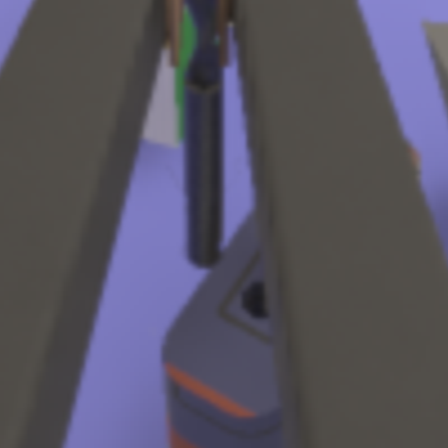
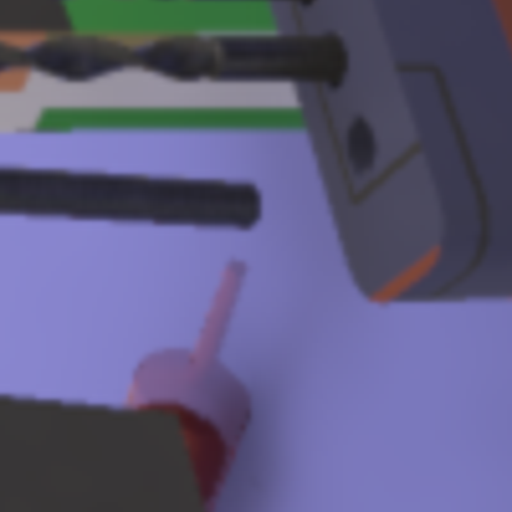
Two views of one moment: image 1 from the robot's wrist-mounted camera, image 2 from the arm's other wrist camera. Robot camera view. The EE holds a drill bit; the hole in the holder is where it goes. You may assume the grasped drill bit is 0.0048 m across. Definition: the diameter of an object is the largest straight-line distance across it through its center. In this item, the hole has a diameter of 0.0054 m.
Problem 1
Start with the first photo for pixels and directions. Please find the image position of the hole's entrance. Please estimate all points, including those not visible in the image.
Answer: [261, 298]

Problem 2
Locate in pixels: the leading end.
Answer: [204, 255]

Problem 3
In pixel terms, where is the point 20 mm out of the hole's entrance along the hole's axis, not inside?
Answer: [260, 208]

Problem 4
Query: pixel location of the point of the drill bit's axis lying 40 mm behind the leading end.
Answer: [203, 24]

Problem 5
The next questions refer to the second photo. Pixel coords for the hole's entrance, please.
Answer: [358, 145]

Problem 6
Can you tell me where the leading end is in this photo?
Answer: [254, 206]

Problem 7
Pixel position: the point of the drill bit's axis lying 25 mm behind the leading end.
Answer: [16, 191]

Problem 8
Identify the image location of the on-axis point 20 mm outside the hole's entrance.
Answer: [176, 147]

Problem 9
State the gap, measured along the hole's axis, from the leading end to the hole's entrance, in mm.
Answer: 9.7 mm

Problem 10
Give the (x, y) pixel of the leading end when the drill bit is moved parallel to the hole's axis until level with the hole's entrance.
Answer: [339, 204]

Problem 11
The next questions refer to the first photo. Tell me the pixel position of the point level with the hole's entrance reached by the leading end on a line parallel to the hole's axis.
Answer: [205, 297]

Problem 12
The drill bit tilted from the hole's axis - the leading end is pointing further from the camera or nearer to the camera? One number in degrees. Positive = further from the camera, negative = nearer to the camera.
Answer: -6

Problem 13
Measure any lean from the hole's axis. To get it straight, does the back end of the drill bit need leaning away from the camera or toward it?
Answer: Toward the camera
